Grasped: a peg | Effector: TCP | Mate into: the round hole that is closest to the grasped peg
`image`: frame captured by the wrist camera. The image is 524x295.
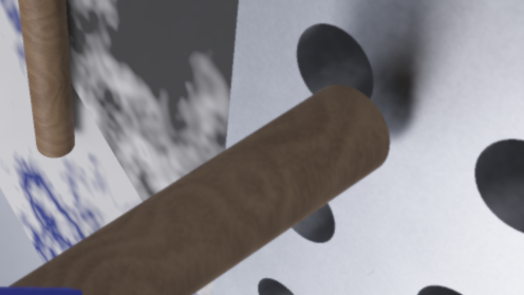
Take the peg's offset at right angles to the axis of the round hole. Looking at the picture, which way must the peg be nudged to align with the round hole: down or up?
Up
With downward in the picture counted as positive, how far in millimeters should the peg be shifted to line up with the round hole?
-10 mm
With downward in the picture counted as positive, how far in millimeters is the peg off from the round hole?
+10 mm
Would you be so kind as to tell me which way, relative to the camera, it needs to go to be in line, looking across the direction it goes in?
Away from the camera
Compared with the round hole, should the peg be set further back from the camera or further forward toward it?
Further back
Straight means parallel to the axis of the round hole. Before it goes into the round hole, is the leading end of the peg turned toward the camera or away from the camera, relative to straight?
away
